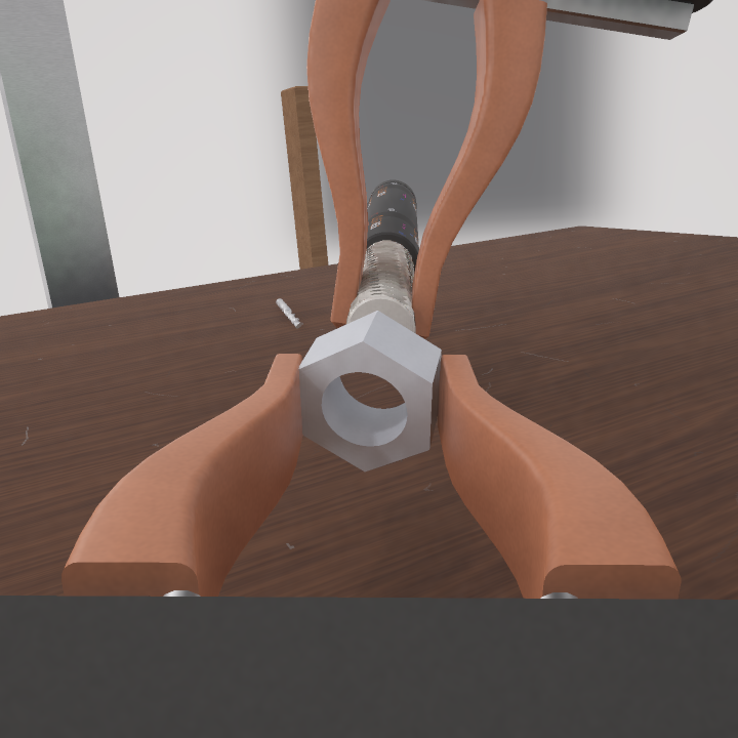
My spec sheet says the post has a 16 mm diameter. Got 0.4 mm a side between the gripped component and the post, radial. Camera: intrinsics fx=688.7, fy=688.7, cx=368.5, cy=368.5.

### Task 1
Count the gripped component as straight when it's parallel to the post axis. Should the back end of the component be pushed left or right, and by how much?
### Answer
Right, 9°
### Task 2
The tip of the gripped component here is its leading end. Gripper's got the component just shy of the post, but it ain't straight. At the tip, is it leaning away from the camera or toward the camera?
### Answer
Toward
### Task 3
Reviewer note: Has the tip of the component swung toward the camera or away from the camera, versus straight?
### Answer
The tip has swung 7° toward the camera.
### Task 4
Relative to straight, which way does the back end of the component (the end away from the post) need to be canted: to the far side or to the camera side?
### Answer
Camera side
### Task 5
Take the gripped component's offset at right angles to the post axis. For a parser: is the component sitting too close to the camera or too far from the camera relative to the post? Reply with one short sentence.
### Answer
It is too far from the camera.
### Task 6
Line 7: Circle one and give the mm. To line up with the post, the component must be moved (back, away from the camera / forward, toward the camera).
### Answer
Forward, toward the camera, 4 mm
